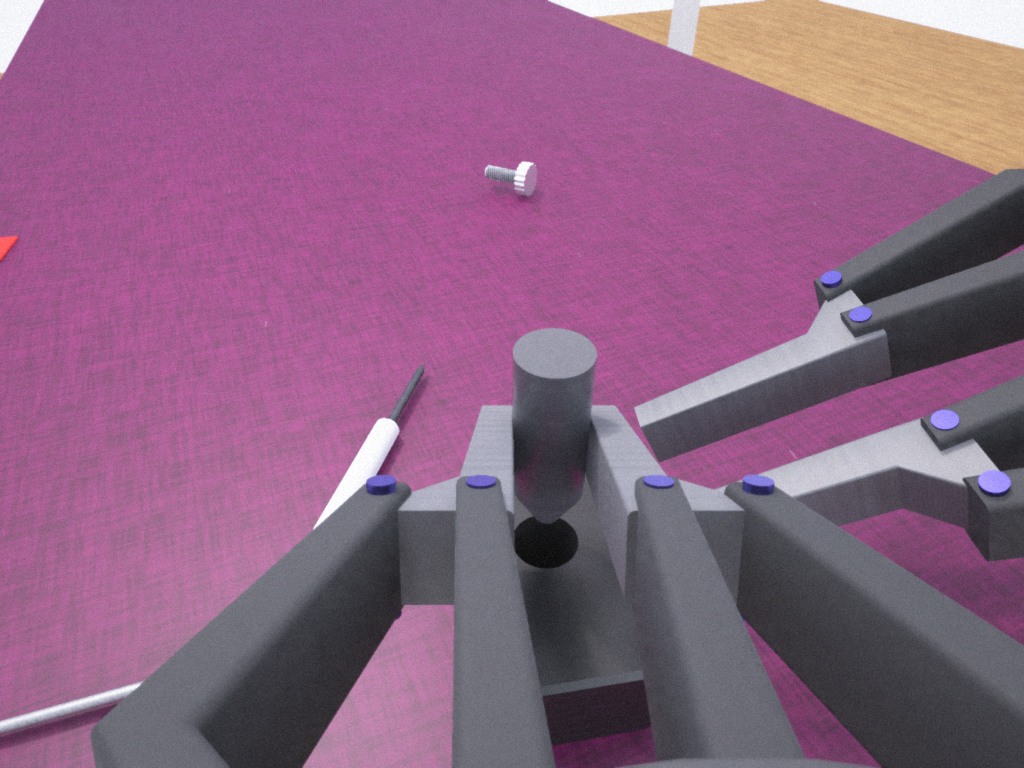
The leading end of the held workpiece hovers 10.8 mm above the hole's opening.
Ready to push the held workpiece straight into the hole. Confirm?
Yes. It's lined up and straight, so slide it straight in.
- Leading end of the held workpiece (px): [546, 513]
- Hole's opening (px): [545, 540]
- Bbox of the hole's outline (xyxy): [512, 514, 578, 568]
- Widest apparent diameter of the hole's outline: 66 px
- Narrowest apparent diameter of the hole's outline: 53 px
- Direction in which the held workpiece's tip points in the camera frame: [0.00, 0.78, 0.63]
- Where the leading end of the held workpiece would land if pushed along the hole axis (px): [545, 540]
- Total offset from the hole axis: 0.0 mm
